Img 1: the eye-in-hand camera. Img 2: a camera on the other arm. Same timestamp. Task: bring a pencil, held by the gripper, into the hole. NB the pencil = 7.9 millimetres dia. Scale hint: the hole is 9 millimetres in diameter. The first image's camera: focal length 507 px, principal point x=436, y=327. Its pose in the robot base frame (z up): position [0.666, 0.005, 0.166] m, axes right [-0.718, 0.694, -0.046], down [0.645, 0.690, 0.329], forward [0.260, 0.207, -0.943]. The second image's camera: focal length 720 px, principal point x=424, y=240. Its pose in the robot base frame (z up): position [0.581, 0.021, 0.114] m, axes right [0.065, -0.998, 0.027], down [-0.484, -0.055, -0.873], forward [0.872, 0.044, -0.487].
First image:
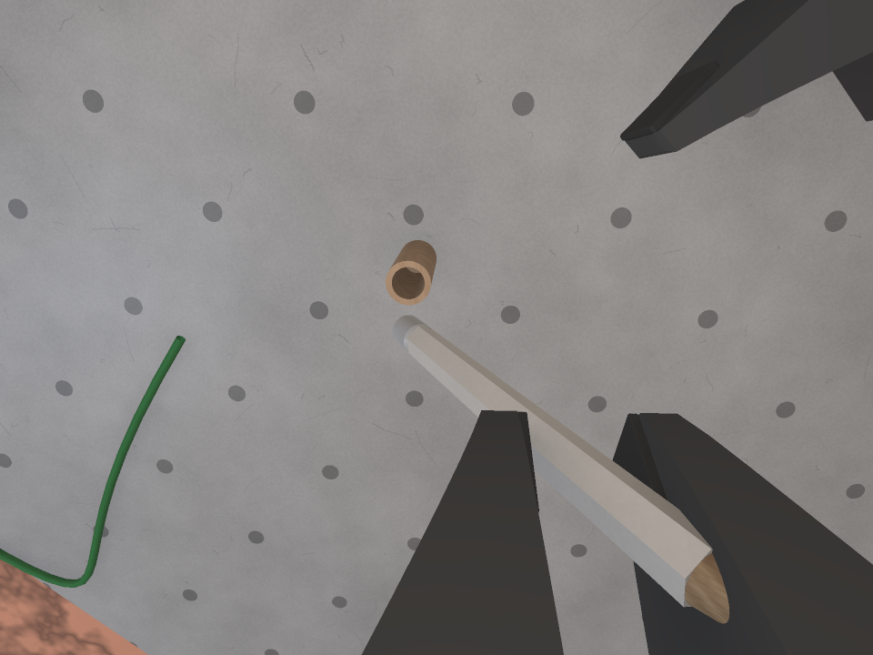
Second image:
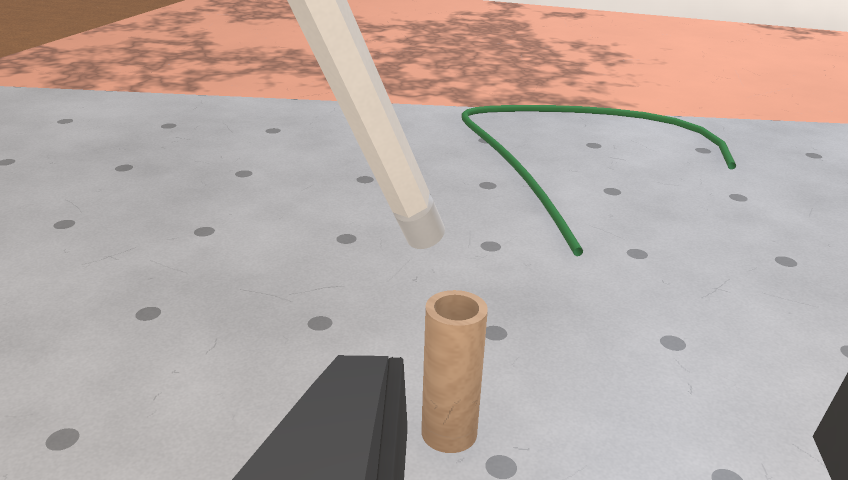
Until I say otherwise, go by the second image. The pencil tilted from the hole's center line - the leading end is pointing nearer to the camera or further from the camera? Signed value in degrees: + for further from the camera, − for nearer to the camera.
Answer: +20

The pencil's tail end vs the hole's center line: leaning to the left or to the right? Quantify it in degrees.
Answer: Left, 18°

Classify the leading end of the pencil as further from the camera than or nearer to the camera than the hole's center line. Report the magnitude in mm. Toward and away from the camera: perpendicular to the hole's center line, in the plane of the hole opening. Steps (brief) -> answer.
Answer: The second image: leading end at x=427, y=236, hole at x=456, y=307
The first image: leading end at x=405, y=328, hole at x=408, y=283
Let g be the gap along the axis, d the offset away from the second image's camera, and s the offset to the right in the second image
s ≈ -6.4 mm
In the second image it looks 13.4 mm out along the axis: 0.83 g + 0.56 d + 0.02 s = 13.4
In the first image it looks 10.9 mm out along the axis: 0.27 g + 0.89 d - 0.37 s = 10.9
Solving: g = 12.4 mm, d = 5.8 mm
Answer: Further, 5.8 mm

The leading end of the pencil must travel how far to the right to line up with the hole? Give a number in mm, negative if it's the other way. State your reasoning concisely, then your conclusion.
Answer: Leading end at x=427, y=236, hole at x=456, y=307
Gap along the axis ≈ 12.4 mm
Pushed straight in, it lands at x=425, y=289
Its miss has a component of 32.0 px to the left
Scale that way ≈ 4.97 px/mm
Offset = 32.0 / 4.97 = 6.4 mm
Answer: +6.4
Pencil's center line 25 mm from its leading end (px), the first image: x=448, y=363
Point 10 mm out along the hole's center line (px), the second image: x=459, y=263
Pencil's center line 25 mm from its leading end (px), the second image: x=384, y=143
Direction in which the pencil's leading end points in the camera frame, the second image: [0.30, 0.64, 0.71]
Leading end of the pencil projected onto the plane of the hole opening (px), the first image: x=410, y=314
